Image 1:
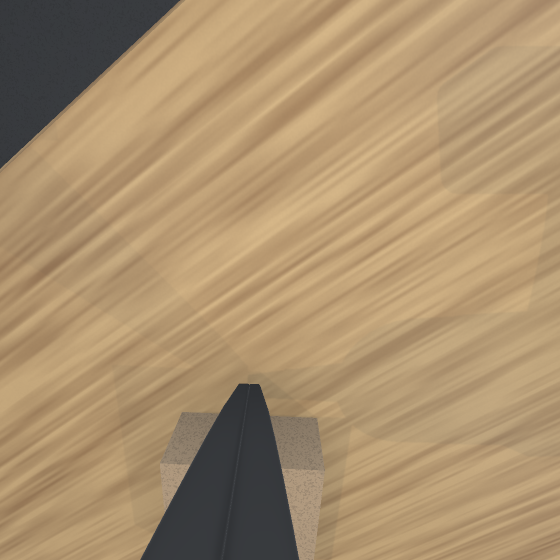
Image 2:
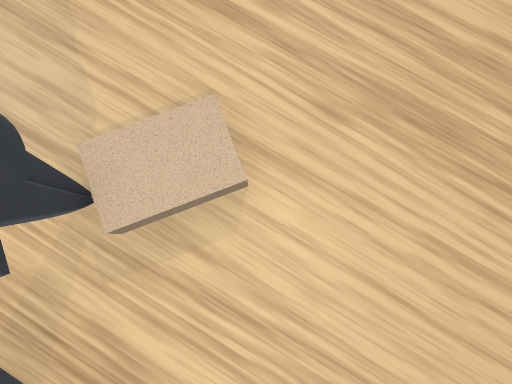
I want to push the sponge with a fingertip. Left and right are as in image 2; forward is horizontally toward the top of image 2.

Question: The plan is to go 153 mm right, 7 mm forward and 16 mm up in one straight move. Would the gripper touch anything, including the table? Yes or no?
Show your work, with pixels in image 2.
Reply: Path of the gripper's tip: (84, 200) to (295, 188)
Height above the table: 5 mm to 21 mm
After 10 mm, a finger hits the sponge at (96, 203).
Answer: Yes
